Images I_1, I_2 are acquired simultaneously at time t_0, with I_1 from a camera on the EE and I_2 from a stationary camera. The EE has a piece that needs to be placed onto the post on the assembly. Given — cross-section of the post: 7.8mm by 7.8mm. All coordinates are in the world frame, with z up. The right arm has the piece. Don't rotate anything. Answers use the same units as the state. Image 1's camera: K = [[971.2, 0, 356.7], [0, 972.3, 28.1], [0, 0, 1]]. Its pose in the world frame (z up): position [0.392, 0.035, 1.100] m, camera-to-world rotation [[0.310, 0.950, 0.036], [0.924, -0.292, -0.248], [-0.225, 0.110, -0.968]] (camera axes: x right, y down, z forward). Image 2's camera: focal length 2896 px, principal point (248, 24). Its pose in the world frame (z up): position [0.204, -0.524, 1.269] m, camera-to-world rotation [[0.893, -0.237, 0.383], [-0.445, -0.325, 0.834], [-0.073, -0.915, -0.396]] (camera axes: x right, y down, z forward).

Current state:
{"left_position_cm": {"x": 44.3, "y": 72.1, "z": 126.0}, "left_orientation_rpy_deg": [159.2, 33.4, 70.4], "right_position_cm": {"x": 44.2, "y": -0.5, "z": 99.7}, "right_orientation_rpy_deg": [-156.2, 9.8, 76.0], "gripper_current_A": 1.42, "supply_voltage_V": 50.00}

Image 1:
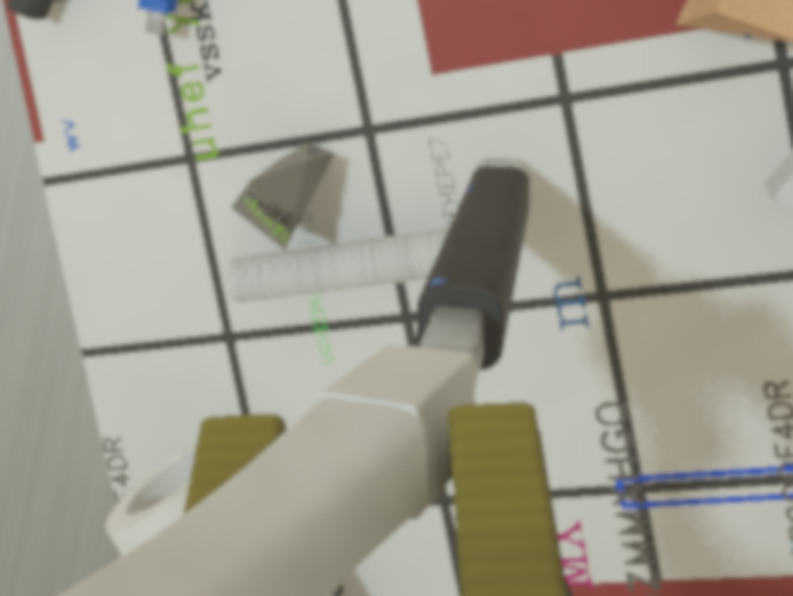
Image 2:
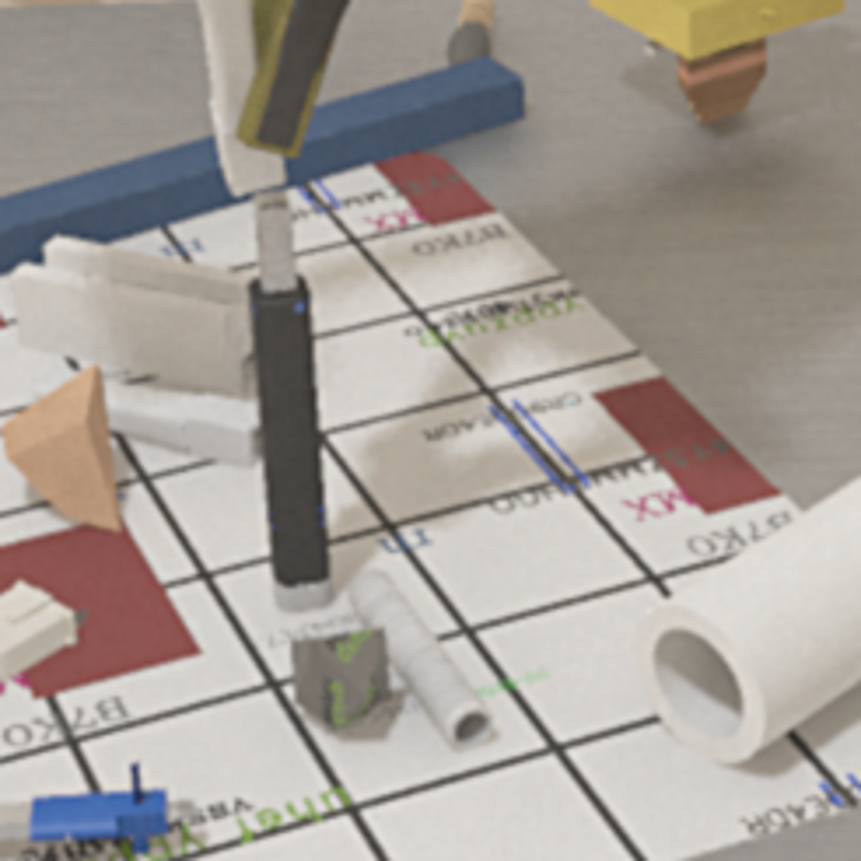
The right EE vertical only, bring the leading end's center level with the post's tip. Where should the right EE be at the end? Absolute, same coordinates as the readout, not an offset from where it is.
{"x": 44.2, "y": -0.5, "z": 99.1}
